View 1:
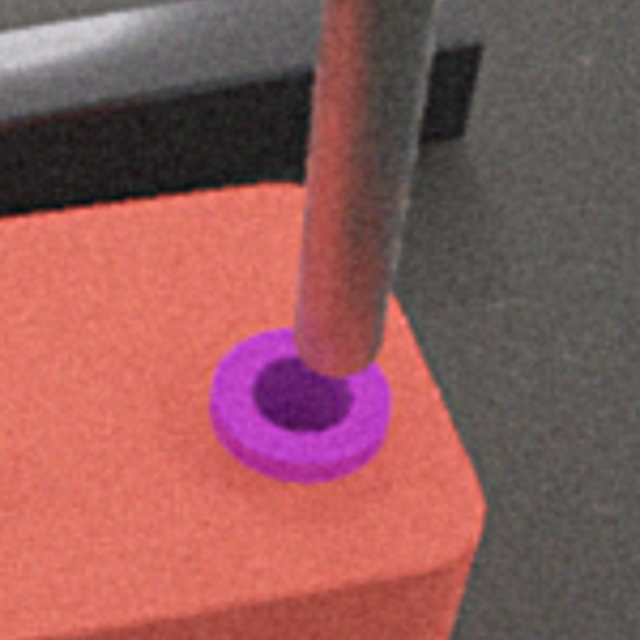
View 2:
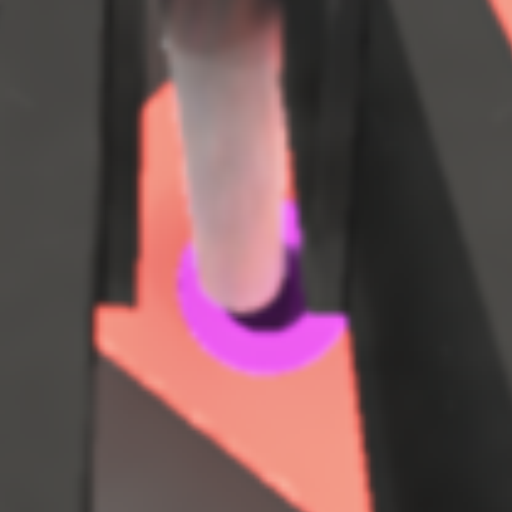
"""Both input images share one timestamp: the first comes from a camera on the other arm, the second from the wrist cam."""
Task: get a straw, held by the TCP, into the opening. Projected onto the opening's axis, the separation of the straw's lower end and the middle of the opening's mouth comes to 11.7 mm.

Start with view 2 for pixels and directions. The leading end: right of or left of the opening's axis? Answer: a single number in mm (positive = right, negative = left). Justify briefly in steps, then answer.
Leading end at (239, 268), opening at (265, 284)
Gap along the axis ≈ 11.7 mm
Pushed straight in, it lands at (233, 275)
Its miss has a component of 32.3 px left
Scale that way ≈ 9.29 px/mm
Offset = 32.3 / 9.29 = 3.5 mm
Answer: -3.5
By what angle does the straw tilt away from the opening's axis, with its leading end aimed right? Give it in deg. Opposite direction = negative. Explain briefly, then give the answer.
Leading end at (239, 268)
50 mm back along its center line: (230, 118)
If it were straight, that would be at (275, 229)
The difference has a component of 41.3 px left
At about 12.43 px/mm, that's 41.3 / 12.43 = 3.3 mm
Its rear end leans asin(3.3 / 50) = 4° that way, so its leading end points right
Answer: 4
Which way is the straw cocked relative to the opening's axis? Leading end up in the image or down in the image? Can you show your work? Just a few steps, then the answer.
Leading end at (239, 268)
50 mm back along its center line: (230, 118)
If it were straight, that would be at (275, 229)
The difference has a component of 112.3 px up in the image
At about 12.36 px/mm, that's 112.3 / 12.36 = 9.1 mm
Its rear end leans asin(9.1 / 50) = 10° that way, so its leading end points down in the image
Answer: down
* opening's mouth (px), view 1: (302, 394)
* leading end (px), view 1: (337, 338)
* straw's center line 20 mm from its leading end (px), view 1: (353, 217)
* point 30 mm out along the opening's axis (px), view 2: (288, 267)
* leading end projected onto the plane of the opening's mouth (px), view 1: (323, 416)
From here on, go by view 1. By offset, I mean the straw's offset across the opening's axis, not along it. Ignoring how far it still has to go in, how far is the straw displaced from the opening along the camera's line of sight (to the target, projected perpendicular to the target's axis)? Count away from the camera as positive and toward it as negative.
-2.5 mm
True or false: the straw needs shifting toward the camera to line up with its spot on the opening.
False
